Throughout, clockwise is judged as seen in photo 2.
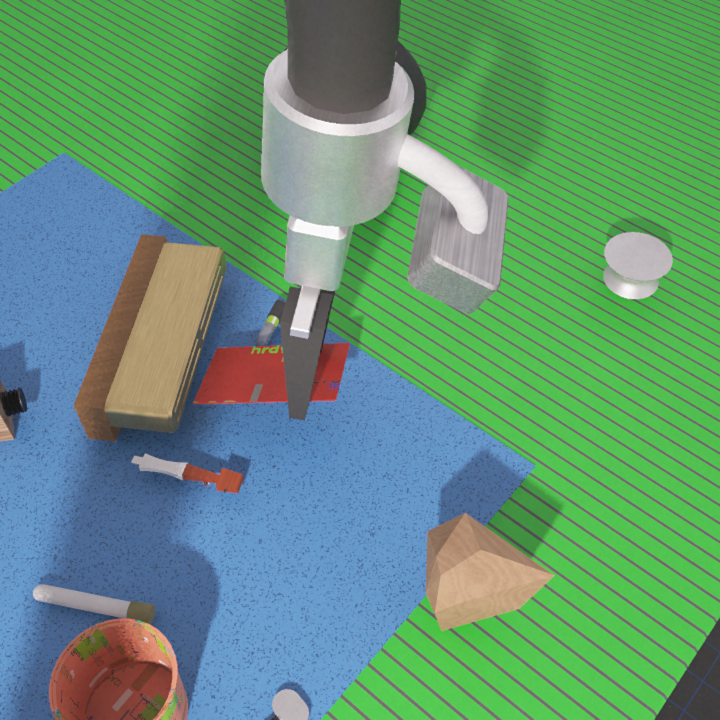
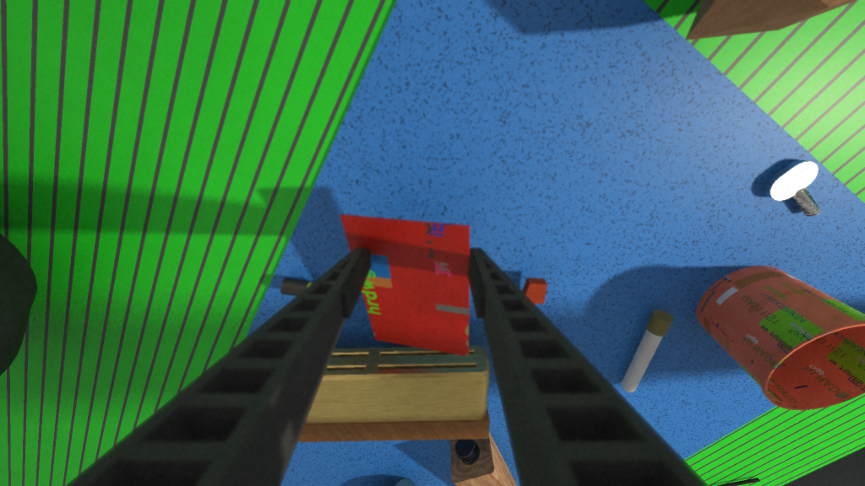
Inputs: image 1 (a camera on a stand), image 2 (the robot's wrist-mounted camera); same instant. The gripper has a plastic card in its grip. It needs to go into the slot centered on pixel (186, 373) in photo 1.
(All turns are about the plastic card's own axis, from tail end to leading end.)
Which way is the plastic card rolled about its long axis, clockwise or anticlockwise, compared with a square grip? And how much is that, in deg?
clockwise, 14 deg
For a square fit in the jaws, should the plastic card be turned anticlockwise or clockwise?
anticlockwise
